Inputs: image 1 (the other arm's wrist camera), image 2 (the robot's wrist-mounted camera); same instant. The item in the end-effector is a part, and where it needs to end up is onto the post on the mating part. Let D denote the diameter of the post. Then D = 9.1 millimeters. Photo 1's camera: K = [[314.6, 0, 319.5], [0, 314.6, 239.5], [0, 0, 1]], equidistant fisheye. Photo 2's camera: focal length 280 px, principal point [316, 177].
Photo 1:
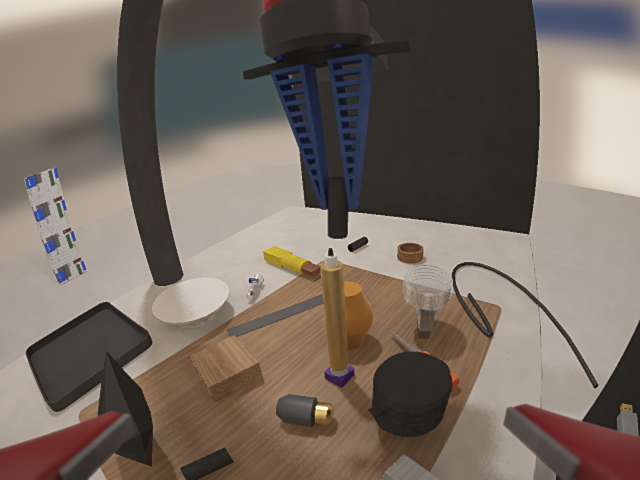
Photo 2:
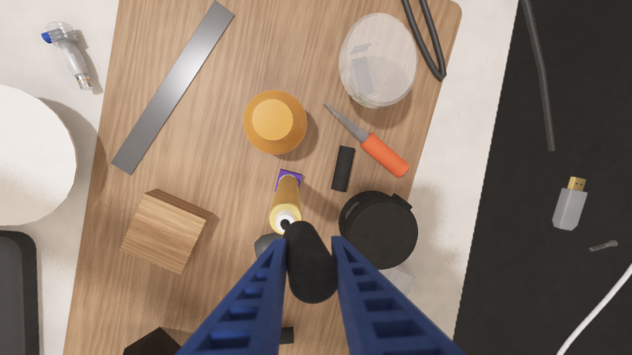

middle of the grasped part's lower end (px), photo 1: [337, 235]
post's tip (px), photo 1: [330, 248]
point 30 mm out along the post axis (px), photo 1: [327, 207]
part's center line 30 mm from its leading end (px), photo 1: [338, 191]
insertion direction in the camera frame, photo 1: [0.08, 0.92, 0.39]
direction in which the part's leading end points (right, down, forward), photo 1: [-0.01, 0.93, 0.36]
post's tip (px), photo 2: [284, 227]
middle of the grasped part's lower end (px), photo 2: [300, 237]
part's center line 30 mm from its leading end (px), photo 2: [310, 265]
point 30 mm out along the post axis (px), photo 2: [282, 255]
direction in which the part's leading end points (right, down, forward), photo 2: [-0.15, -0.07, 0.99]
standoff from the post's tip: 11 mm
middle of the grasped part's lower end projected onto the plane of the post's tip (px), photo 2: [299, 228]
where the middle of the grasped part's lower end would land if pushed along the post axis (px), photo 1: [338, 250]
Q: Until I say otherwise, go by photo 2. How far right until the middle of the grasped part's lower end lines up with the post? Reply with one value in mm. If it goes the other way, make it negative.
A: -6
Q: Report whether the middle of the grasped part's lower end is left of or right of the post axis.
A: right
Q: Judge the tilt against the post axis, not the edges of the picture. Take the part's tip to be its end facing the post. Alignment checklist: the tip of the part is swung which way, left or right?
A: left
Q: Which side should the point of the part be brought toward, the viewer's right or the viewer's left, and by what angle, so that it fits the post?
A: The viewer's right, 4°
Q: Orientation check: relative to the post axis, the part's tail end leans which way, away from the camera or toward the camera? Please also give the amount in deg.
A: toward, 4°
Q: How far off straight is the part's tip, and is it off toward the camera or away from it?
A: 4°, away from the camera
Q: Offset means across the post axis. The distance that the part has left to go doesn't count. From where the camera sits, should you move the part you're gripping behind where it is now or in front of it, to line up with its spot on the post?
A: In front
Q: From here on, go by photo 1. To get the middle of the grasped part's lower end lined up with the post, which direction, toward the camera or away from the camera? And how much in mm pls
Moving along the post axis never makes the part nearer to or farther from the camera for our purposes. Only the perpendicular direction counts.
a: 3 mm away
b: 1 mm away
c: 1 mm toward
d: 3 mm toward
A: a
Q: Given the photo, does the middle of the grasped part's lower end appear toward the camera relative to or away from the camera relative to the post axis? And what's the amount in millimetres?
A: toward, 3 mm
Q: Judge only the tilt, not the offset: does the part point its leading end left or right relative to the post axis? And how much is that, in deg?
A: left, 5°
